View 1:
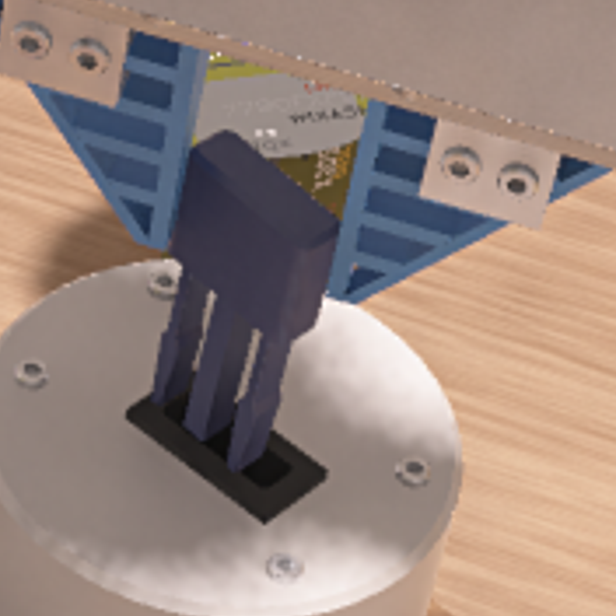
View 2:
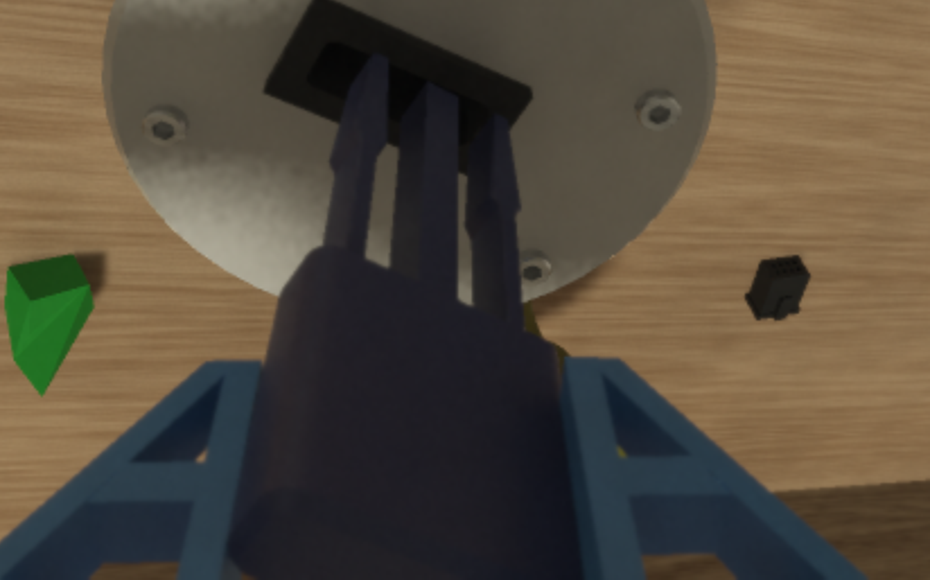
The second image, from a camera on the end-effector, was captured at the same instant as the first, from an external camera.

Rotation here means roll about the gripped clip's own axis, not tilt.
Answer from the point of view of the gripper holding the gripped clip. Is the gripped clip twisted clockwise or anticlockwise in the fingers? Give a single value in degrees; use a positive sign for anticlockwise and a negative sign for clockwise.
-30

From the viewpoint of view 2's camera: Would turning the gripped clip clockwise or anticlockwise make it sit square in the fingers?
anticlockwise

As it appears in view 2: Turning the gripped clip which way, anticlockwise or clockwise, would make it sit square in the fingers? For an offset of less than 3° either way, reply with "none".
anticlockwise
